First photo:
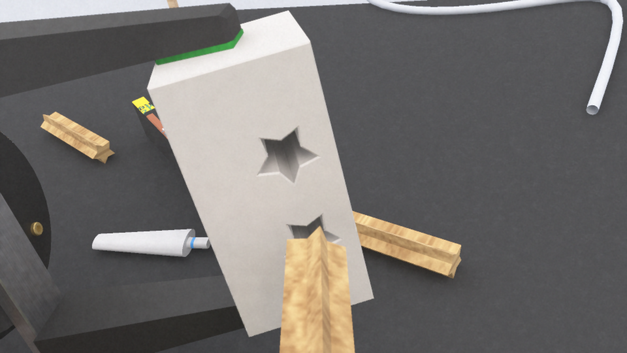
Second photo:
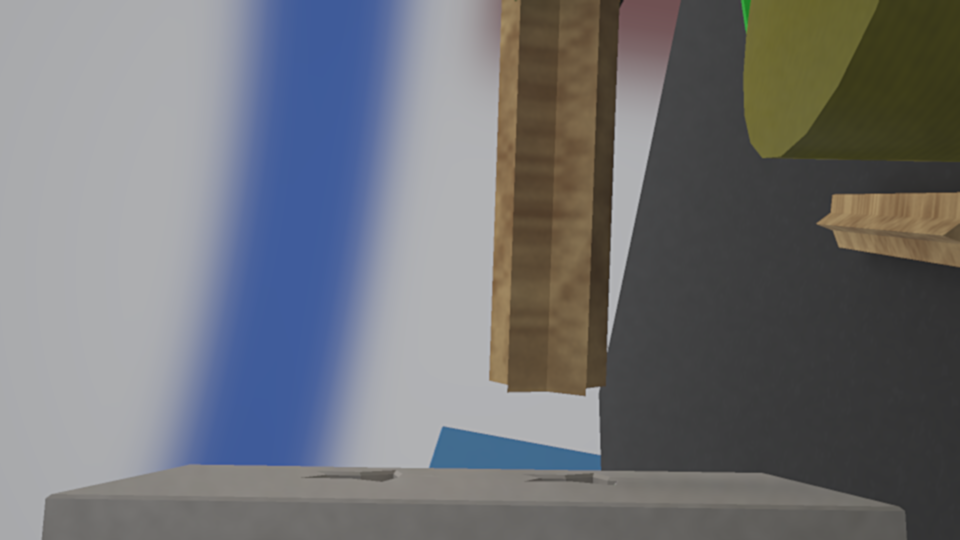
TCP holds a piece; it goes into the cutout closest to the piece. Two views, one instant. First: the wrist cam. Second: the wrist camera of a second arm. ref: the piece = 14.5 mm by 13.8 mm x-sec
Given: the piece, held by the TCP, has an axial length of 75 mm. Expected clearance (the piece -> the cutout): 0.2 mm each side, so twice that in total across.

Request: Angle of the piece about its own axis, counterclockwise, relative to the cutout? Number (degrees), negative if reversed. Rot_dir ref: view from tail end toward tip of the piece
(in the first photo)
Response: +13
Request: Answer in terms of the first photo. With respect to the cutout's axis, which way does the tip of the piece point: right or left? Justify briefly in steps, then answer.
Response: Tip at (314, 250)
30 mm back along its center line: (315, 344)
If it were straight, that would be at (340, 336)
The difference has a component of 26.4 px left
At about 5.06 px/mm, that's 26.4 / 5.06 = 5.2 mm
Its tail end leans asin(5.2 / 30) = 10° that way, so its tip points right
Answer: Right
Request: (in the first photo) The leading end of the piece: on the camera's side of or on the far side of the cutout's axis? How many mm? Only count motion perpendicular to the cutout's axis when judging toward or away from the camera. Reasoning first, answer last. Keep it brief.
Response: The first photo: tip at (314, 250), cutout at (311, 240)
The second photo: tip at (546, 386), cutout at (580, 478)
Let g be the gap along the axis, d the offset away from the first photo's camera, and s the offset to the right in the first photo
s ≈ 0.2 mm
In the first photo it looks 2.8 mm out along the axis: 0.57 g + 0.82 d = 2.8
In the second photo it looks 10.8 mm out along the axis: 1.0 g + 0.01 d + 0.08 s = 10.8
Solving: g = 10.8 mm, d = -4.1 mm
Answer: 4.1 mm to the camera's side
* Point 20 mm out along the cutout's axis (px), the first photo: (324, 286)
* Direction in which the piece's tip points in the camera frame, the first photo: [0.00, -0.50, 0.86]
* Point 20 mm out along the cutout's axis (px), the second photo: (580, 311)
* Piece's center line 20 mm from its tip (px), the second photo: (552, 221)
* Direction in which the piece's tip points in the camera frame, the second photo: [-0.03, 1.00, 0.02]
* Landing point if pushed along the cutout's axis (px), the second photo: (546, 477)
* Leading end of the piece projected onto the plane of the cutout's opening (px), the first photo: (307, 227)
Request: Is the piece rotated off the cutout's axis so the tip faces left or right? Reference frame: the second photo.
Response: Left
